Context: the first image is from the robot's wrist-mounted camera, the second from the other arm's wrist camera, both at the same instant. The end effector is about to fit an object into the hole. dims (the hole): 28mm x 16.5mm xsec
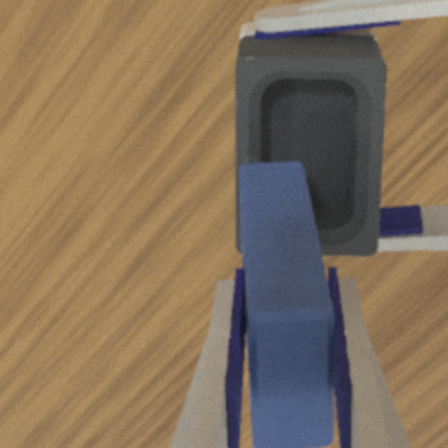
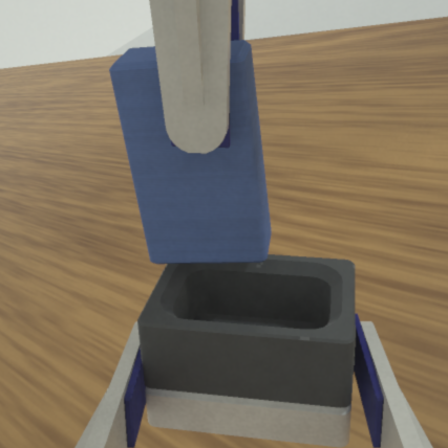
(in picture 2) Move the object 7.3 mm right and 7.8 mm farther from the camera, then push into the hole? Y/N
No. That move goes the wrong way. Tilt the object's tail end 5.2 degrees right and 3.3 degrees farther from the camera, pivoting on its leading end. Shift the object 7.3 mm right and 7.8 mm closer to the camera. Then push it straight in.
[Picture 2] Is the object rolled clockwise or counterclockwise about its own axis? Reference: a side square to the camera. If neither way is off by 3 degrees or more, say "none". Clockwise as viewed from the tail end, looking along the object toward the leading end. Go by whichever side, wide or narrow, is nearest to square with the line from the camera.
Clockwise
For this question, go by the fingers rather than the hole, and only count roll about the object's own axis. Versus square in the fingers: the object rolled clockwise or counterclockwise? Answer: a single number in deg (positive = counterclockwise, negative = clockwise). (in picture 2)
-0.2
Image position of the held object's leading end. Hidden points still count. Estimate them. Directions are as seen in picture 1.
(271, 218)
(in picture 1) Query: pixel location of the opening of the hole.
(308, 160)
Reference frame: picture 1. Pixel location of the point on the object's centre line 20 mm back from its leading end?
(281, 292)
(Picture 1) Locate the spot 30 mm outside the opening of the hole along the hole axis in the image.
(316, 251)
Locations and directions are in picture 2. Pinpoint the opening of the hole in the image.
(253, 288)
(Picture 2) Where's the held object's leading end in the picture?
(212, 249)
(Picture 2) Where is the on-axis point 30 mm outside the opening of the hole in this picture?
(250, 133)
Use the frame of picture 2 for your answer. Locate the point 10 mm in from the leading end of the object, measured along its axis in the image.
(205, 204)
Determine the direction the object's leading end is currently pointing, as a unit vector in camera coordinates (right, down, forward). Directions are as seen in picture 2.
[0.10, 0.90, 0.43]
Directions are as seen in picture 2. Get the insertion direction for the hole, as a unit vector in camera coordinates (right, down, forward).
[0.02, 0.93, 0.37]
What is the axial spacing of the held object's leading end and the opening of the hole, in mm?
3.9
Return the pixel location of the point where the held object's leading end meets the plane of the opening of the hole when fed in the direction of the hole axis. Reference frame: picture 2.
(213, 266)
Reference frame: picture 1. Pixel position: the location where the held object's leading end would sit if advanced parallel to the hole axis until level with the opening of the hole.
(272, 207)
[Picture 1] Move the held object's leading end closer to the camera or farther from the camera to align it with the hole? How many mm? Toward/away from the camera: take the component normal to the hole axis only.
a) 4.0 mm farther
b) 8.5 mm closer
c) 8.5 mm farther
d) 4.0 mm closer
b
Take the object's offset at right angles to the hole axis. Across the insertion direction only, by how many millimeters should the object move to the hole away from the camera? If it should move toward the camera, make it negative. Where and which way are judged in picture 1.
-8.5 mm
